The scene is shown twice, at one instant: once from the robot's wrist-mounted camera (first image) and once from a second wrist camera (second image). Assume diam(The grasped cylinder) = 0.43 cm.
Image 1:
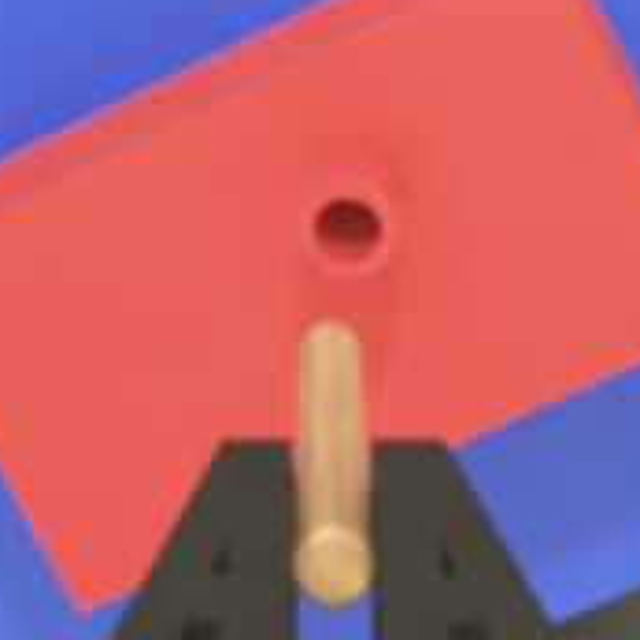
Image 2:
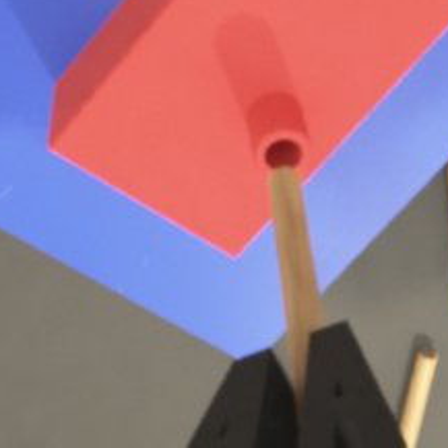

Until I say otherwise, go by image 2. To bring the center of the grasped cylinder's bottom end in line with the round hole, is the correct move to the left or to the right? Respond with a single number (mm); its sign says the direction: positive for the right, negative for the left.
0.6
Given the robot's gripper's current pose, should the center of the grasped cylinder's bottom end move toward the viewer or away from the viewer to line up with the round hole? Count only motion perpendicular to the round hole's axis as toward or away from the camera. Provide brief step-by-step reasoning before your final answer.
Image 2: tip at (283, 177), round hole at (283, 155)
Image 1: tip at (330, 350), round hole at (347, 230)
Let g be the gap along the axis, d the offset away from image 2's camera, and s the offset to the right in image 2
s ≈ -0.6 mm
In image 2 it looks 2.7 mm out along the axis: 0.56 g + 0.83 d = 2.7
In image 1 it looks 8.7 mm out along the axis: 0.36 g - 0.93 d - 0.05 s = 8.7
Solving: g = 11.8 mm, d = -4.7 mm
Answer: Away
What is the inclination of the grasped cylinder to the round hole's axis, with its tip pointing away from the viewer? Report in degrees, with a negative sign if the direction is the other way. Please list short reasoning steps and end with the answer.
If it were straight, the grasped cylinder would be seen about 35° from end-on
It's seen about 43° from end-on
Its back end leans 43 - 35 = 8° away from the viewer, so its tip points toward the viewer
Answer: -8
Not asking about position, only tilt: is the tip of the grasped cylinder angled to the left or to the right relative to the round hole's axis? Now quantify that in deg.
3° right
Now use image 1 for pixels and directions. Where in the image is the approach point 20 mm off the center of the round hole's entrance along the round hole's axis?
(328, 335)
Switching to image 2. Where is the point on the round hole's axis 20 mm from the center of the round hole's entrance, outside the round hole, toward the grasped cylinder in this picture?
(303, 244)
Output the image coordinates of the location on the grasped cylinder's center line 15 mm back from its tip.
(296, 266)
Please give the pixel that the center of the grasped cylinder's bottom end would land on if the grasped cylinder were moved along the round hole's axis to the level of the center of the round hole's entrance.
(273, 128)
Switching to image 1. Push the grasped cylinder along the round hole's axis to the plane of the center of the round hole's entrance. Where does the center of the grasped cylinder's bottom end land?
(341, 287)
